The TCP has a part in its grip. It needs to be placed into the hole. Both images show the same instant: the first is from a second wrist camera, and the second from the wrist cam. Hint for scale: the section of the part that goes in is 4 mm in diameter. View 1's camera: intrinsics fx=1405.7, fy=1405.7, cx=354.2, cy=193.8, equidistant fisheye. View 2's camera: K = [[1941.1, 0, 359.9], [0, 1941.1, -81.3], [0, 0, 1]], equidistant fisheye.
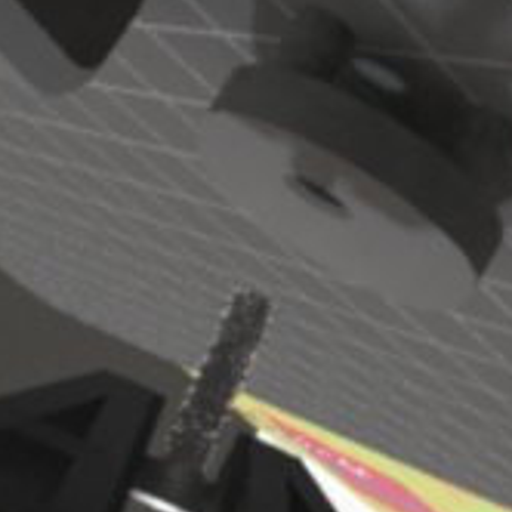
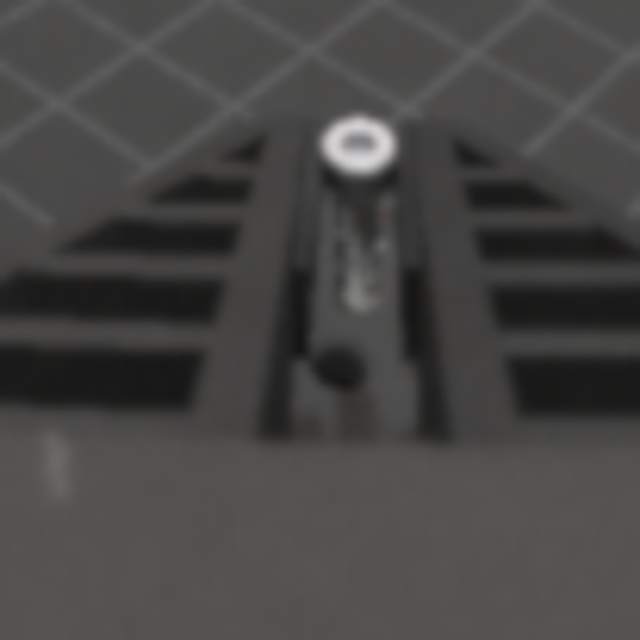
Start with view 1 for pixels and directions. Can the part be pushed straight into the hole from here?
Not yet. Tilt the part's tail end 8° left, pivoting on its leading end. Then guide it straight in.
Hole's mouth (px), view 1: [318, 197]
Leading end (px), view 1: [256, 296]
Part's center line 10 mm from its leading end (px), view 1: [205, 411]
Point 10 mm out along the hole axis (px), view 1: [253, 301]
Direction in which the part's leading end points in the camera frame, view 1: [0.39, -0.88, 0.26]
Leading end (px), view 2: [356, 296]
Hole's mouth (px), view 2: [340, 364]
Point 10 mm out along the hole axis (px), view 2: [357, 291]
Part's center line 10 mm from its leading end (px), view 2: [357, 216]
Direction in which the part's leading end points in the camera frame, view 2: [-0.01, 0.81, 0.59]
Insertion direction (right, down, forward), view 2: [-0.15, 0.80, 0.58]
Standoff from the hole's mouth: 1.0 cm
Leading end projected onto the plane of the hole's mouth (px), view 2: [340, 367]
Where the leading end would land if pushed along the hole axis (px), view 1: [318, 196]
